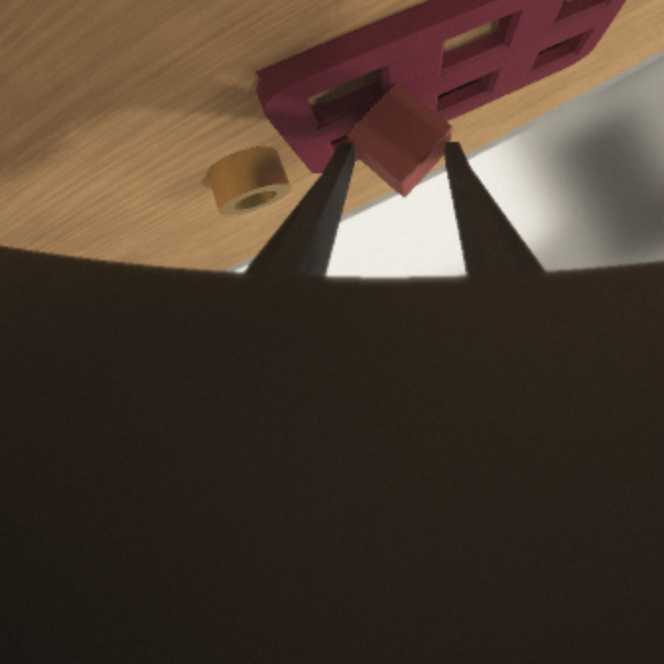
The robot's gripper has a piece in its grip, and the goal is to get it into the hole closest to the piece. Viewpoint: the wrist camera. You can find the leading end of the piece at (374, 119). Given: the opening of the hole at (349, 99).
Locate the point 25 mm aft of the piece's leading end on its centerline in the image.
(426, 164)
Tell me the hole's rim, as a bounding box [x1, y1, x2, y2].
[306, 69, 387, 126]
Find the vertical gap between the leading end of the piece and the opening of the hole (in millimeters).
5 mm
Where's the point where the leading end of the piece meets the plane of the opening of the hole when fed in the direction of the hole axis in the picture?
(368, 106)
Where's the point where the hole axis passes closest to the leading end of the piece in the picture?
(355, 113)
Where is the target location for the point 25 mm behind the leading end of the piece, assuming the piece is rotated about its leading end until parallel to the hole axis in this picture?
(402, 181)
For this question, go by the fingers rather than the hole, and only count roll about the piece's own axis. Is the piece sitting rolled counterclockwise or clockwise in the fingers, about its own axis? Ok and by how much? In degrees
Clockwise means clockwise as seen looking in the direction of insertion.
Counterclockwise, 2°
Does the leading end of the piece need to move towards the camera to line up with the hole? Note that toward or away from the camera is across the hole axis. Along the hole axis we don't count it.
Yes
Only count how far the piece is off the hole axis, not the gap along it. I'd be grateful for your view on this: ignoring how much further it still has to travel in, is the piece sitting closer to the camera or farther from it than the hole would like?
farther
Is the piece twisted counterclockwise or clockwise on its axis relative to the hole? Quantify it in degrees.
0°
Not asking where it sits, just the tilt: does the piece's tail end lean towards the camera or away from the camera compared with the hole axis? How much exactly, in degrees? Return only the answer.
Towards, 1°
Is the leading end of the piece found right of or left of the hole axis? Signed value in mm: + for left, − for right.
-5
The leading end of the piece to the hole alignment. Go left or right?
Left
